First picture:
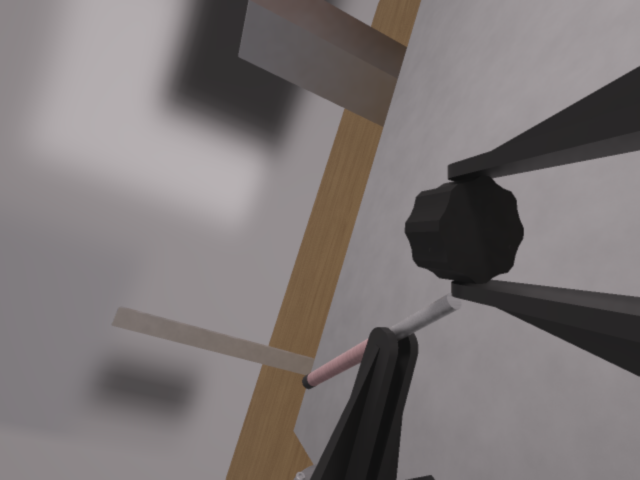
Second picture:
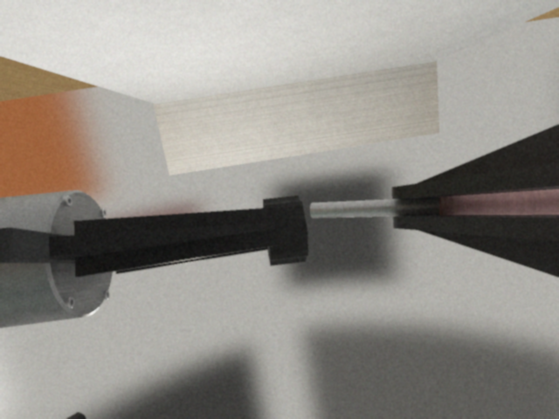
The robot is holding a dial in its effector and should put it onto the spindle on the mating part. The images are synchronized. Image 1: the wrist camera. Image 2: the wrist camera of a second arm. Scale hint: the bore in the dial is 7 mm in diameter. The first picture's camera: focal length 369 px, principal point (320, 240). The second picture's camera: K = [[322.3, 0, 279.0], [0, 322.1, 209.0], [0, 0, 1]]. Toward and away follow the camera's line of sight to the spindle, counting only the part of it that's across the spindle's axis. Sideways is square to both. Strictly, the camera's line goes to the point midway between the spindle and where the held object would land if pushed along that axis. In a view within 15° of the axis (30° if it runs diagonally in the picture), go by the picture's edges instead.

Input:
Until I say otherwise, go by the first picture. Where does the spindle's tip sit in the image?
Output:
(454, 300)

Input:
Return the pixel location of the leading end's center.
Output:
(444, 231)

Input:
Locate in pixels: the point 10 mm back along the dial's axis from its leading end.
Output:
(464, 230)

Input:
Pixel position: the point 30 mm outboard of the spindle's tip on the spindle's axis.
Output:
(520, 263)

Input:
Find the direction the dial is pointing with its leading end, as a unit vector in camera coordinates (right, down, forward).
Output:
[-0.35, 0.00, 0.94]

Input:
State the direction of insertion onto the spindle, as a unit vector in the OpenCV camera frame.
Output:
[-0.41, 0.51, 0.75]

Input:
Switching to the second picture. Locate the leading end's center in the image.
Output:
(301, 228)

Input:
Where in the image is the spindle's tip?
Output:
(312, 210)

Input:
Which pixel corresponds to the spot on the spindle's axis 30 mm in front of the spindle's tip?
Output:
(254, 212)

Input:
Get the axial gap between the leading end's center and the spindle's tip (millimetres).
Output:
14

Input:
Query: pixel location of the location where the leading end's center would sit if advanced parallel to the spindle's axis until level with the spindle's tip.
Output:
(327, 228)

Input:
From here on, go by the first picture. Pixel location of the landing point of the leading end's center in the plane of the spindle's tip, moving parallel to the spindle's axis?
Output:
(420, 249)

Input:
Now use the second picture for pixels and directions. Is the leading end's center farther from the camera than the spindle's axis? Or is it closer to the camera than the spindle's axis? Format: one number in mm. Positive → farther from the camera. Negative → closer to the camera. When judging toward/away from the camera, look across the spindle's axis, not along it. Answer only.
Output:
21

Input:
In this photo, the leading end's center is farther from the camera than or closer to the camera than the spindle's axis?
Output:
farther

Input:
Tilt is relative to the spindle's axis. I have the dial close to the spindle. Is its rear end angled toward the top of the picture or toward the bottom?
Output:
Bottom

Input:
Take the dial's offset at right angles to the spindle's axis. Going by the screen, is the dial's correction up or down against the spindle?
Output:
The correction is up on the screen.

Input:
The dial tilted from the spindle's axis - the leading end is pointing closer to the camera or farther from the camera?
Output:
farther

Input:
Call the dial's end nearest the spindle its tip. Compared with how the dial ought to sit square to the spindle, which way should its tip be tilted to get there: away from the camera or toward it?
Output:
Toward it
